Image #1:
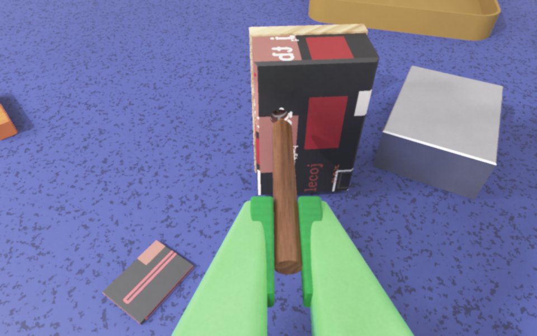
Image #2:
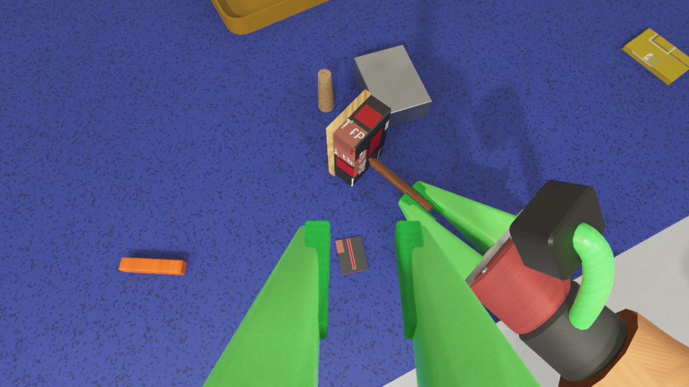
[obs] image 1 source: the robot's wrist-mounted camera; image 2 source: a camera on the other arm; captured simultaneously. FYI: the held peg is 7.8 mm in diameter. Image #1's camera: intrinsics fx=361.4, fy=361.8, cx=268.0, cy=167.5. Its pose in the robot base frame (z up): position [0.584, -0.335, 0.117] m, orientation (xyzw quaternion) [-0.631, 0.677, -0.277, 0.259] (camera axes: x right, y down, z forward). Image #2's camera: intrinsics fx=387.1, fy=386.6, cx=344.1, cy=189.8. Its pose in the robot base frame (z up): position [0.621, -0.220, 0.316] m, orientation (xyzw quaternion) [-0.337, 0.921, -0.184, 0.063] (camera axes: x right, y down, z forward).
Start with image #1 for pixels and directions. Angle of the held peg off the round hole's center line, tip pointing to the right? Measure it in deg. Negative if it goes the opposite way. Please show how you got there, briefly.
Tip at (281, 120)
50 mm back along its center line: (286, 222)
If it were straight, that would be at (297, 221)
The difference has a component of 10.8 px to the left
At about 3.27 px/mm, that's 10.8 / 3.27 = 3.3 mm
Its rear end leans asin(3.3 / 50) = 4° that way, so its tip points to the right
So: 4
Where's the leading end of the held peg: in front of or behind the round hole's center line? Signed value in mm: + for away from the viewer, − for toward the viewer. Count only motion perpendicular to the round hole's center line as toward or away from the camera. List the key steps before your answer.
Image #1: tip at (281, 120), round hole at (279, 117)
Image #2: tip at (369, 158), round hole at (361, 155)
Let g be the gap along the axis, d the offset away from image #1's camera, and s the offset to the right in image #1
s ≈ 0.6 mm
In image #1 it looks 1.5 mm out along the axis: 0.61 g + 0.79 d = 1.5
In image #2 it looks 7.2 mm out along the axis: 0.97 g + 0.25 d + 0.07 s = 7.2
Solving: g = 8.6 mm, d = -4.7 mm
So: -4.7
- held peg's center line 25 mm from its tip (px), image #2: (391, 177)
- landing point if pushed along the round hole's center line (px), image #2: (361, 152)
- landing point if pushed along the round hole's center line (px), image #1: (279, 107)
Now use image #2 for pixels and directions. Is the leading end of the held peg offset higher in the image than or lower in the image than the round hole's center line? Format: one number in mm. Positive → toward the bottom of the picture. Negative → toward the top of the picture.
-1.9
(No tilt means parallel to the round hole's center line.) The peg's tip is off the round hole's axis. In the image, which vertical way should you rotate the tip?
Down
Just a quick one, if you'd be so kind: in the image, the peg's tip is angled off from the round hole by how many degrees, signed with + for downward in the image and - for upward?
-4°
